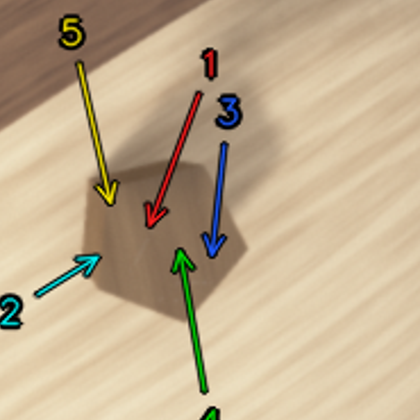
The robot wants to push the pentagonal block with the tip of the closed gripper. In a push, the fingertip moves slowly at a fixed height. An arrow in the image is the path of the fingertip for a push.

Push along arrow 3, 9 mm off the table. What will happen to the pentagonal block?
It slides, and turns clockwise by about 30° (seen from above).
